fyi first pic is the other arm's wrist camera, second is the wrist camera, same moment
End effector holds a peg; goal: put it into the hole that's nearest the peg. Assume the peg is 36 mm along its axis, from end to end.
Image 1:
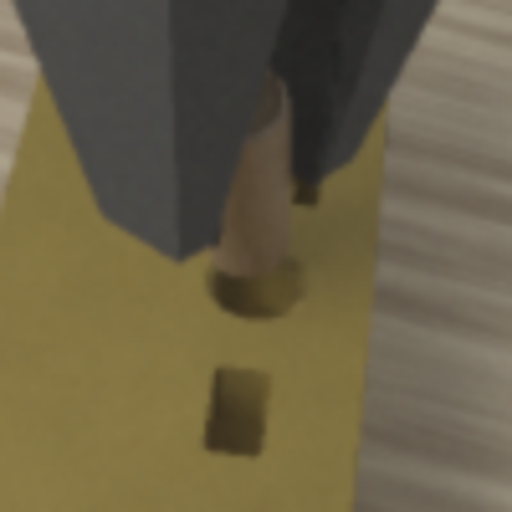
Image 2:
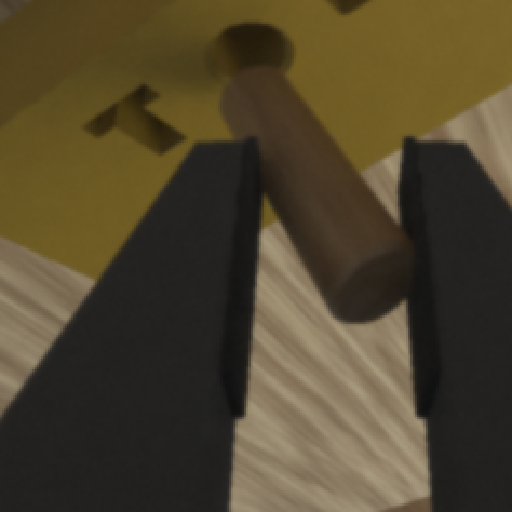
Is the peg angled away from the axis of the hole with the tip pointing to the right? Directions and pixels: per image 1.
yes
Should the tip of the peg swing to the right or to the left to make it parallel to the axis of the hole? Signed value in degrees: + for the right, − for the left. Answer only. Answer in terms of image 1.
-3
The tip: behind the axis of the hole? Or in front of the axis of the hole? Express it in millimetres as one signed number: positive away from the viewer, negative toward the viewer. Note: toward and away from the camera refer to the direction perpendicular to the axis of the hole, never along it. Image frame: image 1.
1
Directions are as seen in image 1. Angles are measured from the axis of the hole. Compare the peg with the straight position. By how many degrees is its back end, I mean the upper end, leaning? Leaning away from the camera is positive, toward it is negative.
-19°
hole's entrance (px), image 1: (256, 282)
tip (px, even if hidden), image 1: (247, 240)
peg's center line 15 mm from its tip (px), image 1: (244, 186)
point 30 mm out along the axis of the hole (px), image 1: (273, 104)
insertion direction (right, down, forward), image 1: [-0.01, 0.75, 0.67]
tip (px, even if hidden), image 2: (254, 96)
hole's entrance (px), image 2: (249, 56)
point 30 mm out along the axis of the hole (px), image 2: (264, 237)
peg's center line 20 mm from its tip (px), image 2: (312, 186)
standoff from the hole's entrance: 6 mm
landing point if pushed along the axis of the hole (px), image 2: (251, 66)
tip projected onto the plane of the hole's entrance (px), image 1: (244, 274)
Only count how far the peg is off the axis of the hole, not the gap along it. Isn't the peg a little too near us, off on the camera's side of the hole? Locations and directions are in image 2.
No
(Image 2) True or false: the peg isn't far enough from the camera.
False
